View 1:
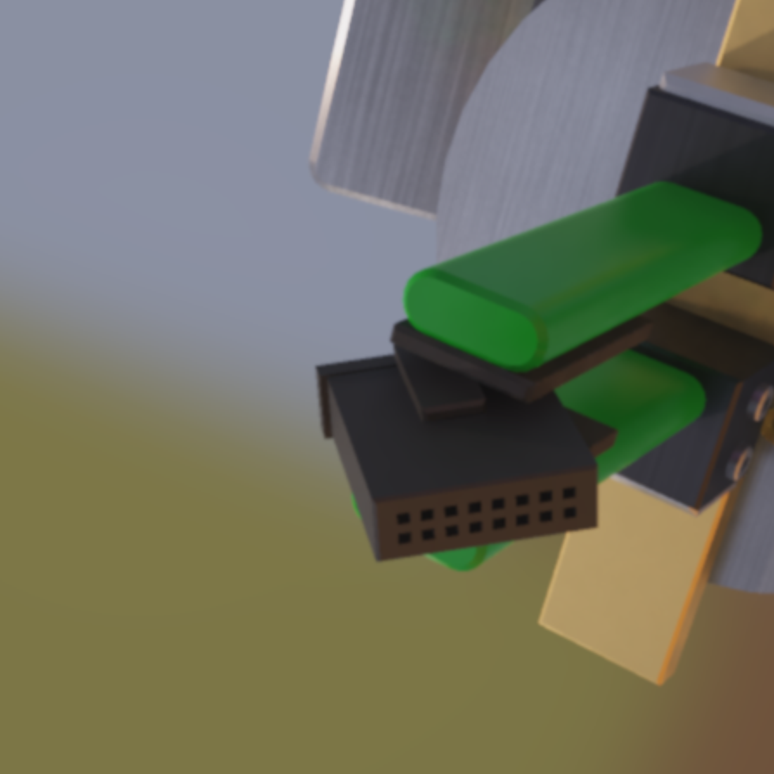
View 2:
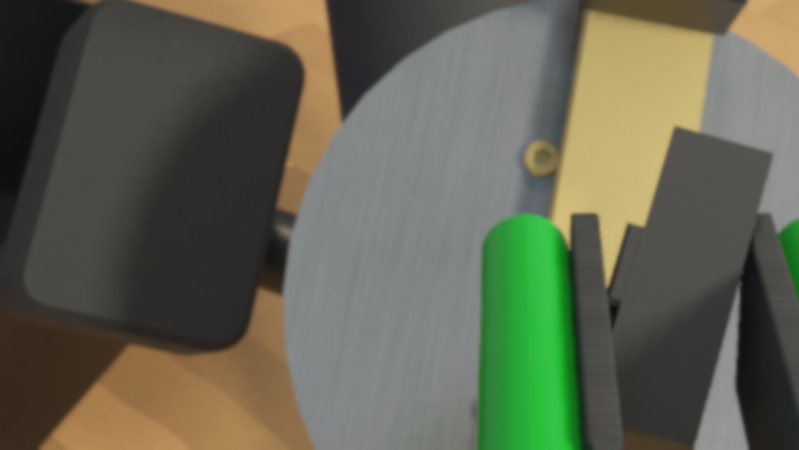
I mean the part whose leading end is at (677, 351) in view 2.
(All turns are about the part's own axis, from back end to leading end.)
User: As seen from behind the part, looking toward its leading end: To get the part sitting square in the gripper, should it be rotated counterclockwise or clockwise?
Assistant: counterclockwise
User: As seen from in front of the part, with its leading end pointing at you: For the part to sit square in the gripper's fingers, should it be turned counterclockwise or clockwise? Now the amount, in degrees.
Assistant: 18° clockwise
